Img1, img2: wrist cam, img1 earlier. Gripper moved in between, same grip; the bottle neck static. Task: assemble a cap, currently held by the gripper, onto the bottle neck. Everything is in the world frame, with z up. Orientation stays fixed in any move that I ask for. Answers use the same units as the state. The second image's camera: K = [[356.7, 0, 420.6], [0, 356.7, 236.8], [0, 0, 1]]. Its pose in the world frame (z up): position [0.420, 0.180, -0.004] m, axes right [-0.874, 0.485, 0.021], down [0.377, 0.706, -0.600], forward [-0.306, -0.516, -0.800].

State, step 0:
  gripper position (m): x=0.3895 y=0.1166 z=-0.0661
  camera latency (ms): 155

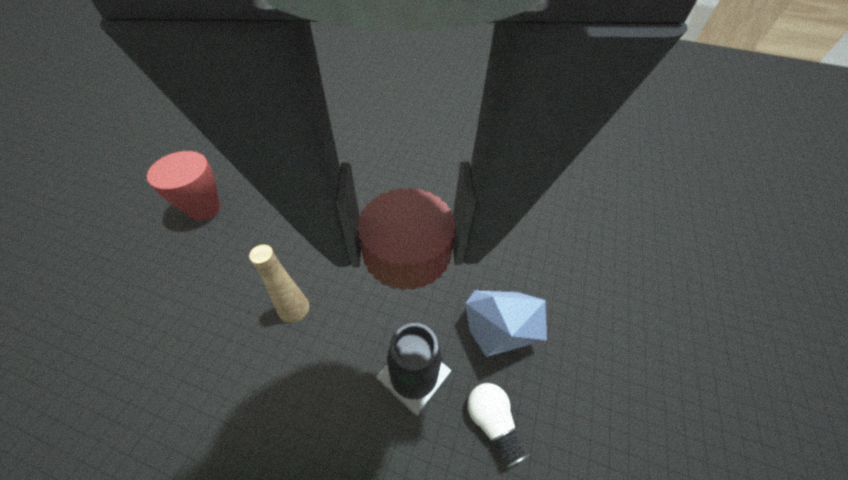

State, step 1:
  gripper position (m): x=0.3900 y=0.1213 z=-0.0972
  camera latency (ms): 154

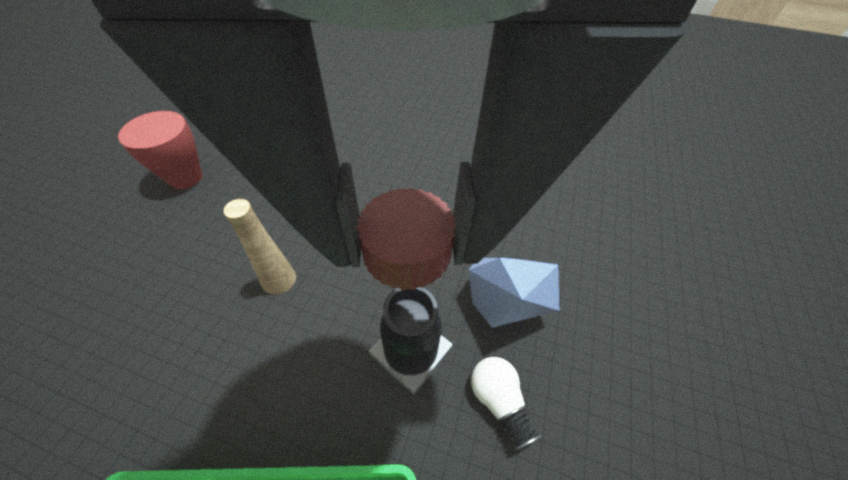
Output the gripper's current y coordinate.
0.1213
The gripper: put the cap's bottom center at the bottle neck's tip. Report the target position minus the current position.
x=-0.0008 y=0.0007 z=-0.0426
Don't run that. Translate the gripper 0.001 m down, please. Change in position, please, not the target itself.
x=0.0000 y=0.0000 z=-0.0010
